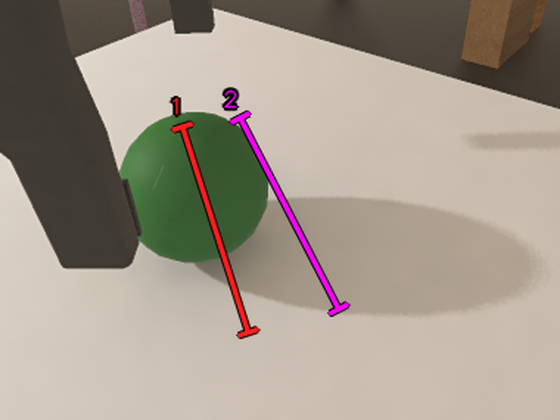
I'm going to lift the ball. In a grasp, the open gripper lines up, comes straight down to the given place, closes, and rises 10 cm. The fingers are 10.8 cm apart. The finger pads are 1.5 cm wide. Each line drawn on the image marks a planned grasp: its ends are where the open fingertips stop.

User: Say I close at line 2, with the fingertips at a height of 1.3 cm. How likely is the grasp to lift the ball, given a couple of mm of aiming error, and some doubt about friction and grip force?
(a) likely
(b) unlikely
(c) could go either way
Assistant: b
